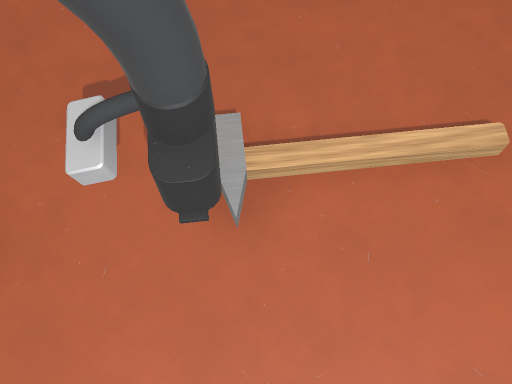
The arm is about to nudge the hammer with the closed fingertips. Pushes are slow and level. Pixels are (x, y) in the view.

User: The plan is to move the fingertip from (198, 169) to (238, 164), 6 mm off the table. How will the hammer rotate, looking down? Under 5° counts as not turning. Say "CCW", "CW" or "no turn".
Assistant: no turn
